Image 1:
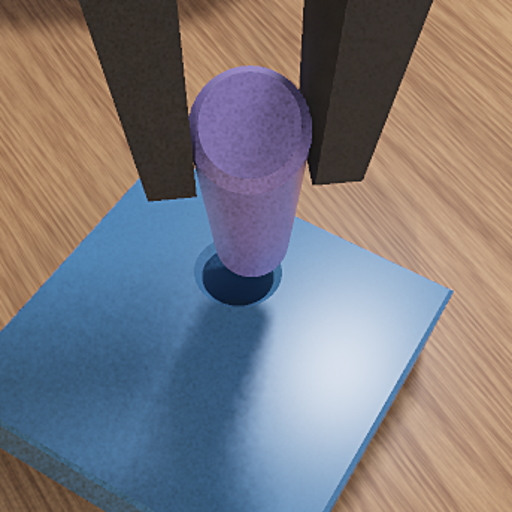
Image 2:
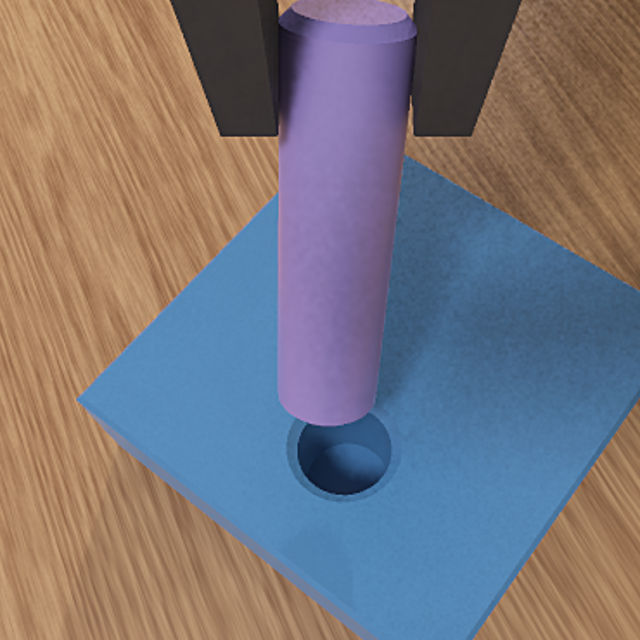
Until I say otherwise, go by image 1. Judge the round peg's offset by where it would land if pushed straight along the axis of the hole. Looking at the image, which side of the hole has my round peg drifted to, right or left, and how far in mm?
Right, 2.9 mm
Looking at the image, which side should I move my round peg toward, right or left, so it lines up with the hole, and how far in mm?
Left, 2.9 mm
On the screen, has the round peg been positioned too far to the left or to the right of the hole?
It has been positioned too far to the right.
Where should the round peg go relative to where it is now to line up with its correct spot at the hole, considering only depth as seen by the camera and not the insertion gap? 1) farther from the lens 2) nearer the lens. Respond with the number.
1
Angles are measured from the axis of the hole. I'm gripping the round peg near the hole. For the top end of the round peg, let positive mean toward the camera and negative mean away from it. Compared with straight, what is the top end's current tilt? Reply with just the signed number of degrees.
27
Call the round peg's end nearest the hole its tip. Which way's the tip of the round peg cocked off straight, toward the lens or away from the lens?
Away
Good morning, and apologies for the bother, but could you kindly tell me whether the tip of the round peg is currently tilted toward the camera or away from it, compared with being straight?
Away
